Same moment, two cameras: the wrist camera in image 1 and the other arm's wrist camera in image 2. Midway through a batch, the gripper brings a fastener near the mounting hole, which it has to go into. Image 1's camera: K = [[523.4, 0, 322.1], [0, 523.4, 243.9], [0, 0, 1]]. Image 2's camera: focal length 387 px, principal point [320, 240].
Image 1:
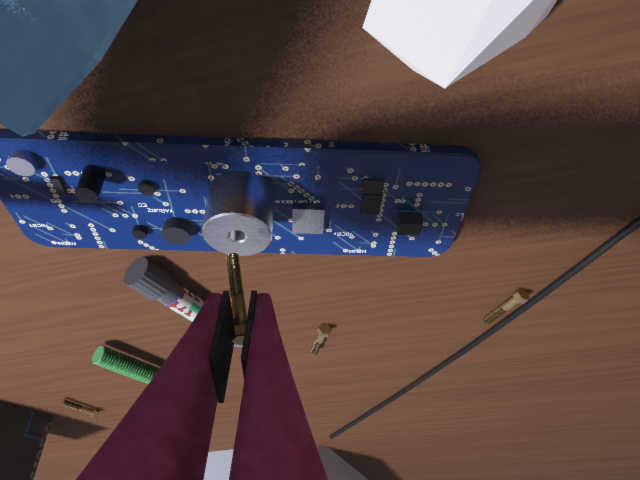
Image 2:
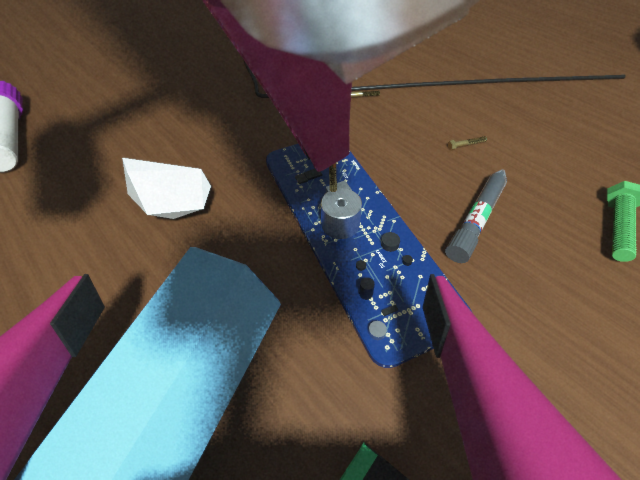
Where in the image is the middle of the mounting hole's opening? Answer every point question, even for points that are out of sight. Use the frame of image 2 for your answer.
[341, 202]
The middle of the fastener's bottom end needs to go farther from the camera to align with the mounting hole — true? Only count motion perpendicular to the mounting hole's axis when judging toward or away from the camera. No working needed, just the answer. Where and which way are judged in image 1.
Yes
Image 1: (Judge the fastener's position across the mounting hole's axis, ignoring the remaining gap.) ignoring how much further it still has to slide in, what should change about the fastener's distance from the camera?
make it farther
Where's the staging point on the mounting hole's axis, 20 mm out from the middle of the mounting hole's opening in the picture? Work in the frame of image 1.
[228, 307]
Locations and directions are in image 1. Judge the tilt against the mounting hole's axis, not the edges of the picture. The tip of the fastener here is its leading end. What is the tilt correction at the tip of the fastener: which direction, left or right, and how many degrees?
Right, 12°
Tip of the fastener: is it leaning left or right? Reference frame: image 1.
Left.
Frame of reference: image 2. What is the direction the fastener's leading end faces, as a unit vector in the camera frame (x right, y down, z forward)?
[0.05, 0.76, 0.65]
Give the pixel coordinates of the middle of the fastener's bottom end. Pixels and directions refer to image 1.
[232, 256]
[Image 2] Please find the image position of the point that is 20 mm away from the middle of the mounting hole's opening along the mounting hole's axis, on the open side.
[342, 165]
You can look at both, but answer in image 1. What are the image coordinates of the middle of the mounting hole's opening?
[237, 236]
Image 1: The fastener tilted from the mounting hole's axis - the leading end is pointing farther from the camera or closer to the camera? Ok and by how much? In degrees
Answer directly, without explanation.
Closer, 1 degree
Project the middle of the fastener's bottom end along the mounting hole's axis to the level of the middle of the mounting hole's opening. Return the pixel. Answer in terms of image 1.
[236, 227]
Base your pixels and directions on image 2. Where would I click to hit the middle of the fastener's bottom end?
[333, 190]
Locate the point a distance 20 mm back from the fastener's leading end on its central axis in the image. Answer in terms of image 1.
[242, 335]
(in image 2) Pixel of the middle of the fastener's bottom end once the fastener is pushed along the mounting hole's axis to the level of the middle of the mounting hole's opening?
[333, 204]
